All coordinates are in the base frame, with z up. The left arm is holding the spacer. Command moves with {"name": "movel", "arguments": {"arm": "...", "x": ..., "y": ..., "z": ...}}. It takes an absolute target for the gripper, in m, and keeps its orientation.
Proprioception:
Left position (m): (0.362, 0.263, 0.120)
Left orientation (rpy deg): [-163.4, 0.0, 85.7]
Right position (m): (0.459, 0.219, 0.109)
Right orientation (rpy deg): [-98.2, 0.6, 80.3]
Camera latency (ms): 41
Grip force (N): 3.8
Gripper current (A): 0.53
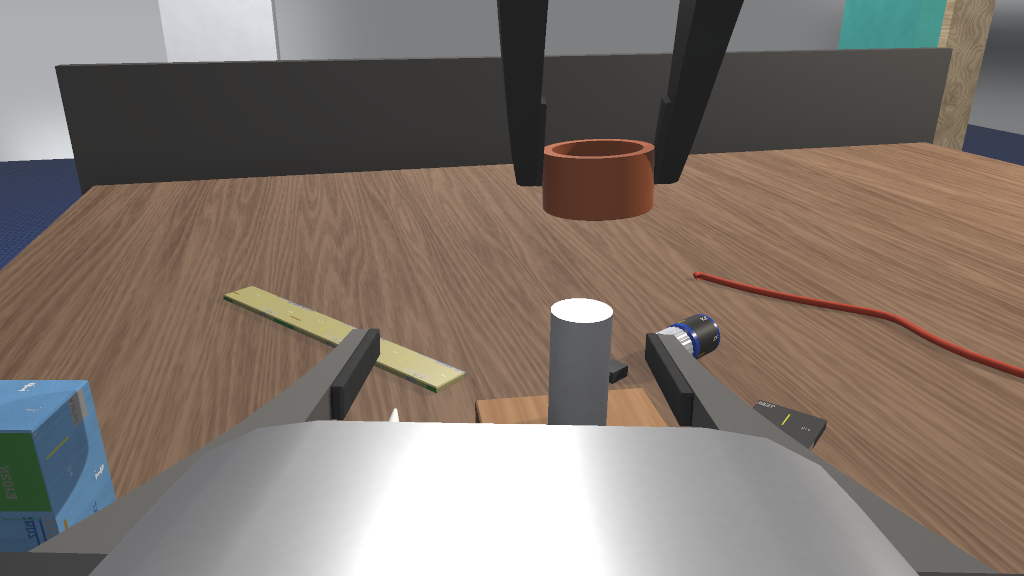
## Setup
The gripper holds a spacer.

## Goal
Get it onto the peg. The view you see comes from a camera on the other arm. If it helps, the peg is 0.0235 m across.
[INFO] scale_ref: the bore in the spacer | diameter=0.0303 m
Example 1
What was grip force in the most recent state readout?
3.8 N
